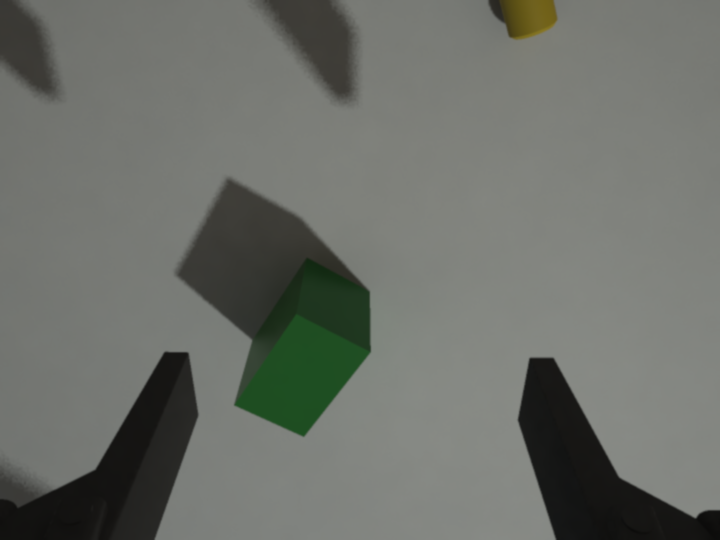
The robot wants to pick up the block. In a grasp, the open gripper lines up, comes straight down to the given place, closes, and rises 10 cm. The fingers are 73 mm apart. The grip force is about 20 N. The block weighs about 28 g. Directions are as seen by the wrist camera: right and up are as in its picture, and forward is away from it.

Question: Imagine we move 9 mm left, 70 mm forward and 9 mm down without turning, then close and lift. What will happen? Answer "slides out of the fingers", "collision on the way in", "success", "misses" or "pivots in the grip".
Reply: success

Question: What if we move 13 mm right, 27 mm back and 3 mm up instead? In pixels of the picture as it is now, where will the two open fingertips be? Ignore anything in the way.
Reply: (222, 398) and (638, 405)
